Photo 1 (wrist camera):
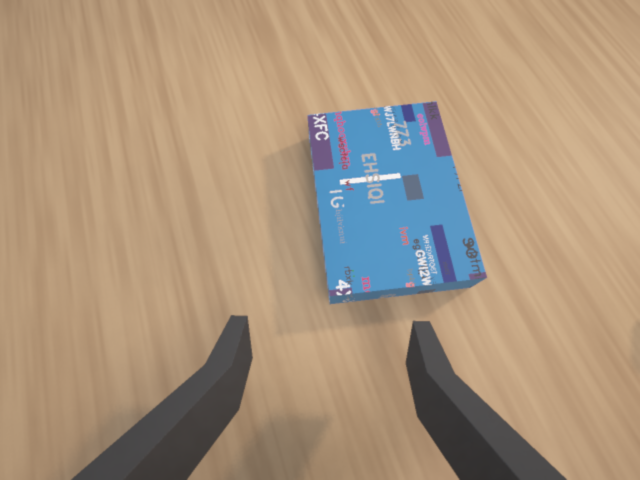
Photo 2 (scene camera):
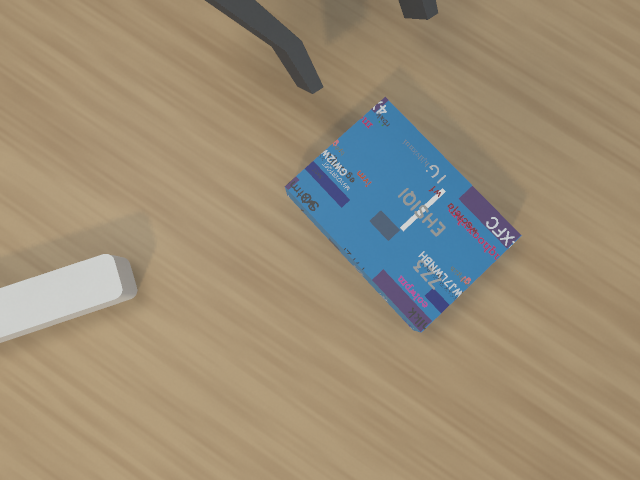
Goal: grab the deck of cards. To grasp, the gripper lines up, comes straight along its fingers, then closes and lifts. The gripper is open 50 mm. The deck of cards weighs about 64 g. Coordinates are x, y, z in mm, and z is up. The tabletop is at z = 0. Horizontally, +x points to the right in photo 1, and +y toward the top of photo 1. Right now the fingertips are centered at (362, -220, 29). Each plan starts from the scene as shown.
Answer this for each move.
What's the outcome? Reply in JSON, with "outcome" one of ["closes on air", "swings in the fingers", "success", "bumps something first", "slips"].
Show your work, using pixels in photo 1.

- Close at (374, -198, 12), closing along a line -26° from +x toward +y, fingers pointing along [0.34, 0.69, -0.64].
Open fingertips: (301, 255) and (420, 311)
Their height above the table: 12 mm
Way in: clear.
The fingers overlap it by 11 mm from their tips.
They meet a corner or a slope.
That's too steep for friction to hold.
Answer: {"outcome": "slips"}

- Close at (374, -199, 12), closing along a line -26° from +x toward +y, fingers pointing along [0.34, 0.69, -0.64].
Open fingertips: (301, 259) and (421, 315)
Their height above the table: 12 mm
Way in: clear.
The fingers overlap it by 10 mm from their tips.
They meet a corner or a slope.
That's too steep for friction to hold.
Answer: {"outcome": "slips"}
